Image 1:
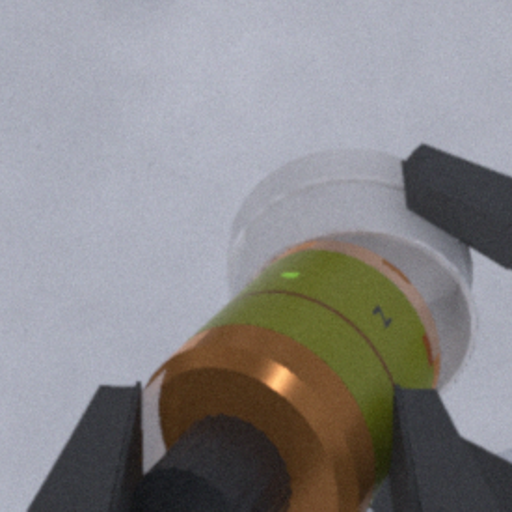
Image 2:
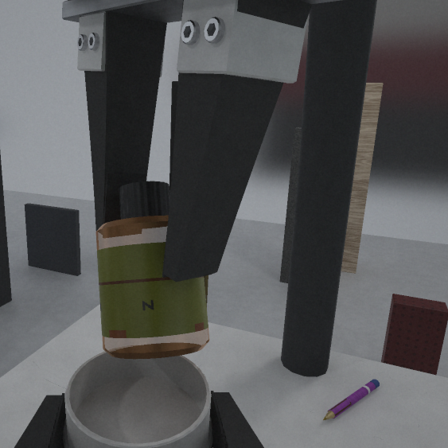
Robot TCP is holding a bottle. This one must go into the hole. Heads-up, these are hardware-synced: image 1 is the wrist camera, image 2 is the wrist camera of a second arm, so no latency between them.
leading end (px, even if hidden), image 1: x=347, y=332
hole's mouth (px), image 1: x=354, y=333
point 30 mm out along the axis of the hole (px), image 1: x=367, y=472
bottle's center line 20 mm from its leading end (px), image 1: x=298, y=394
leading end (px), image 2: x=156, y=350
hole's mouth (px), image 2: x=138, y=387
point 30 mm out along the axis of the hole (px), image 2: x=138, y=301
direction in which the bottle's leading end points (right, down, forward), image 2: [0.08, 0.99, -0.14]
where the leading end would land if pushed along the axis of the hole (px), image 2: x=156, y=374
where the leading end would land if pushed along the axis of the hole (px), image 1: x=344, y=295
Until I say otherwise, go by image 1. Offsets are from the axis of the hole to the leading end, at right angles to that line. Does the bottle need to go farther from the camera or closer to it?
Farther from the camera, by 8.4 mm.
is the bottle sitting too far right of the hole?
no
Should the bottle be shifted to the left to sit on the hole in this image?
No
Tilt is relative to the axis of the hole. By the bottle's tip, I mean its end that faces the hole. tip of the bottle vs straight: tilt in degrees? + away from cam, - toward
+15°
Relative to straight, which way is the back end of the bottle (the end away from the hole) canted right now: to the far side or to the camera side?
Camera side
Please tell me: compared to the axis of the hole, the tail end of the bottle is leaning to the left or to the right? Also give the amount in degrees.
24° left
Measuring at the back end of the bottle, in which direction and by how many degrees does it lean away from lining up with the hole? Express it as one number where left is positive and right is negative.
+24°
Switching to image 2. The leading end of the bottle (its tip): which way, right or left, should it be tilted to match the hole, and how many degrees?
Left, 5°
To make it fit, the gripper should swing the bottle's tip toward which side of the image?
Left
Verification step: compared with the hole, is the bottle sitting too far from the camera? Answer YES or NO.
YES
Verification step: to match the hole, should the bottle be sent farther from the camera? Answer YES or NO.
NO
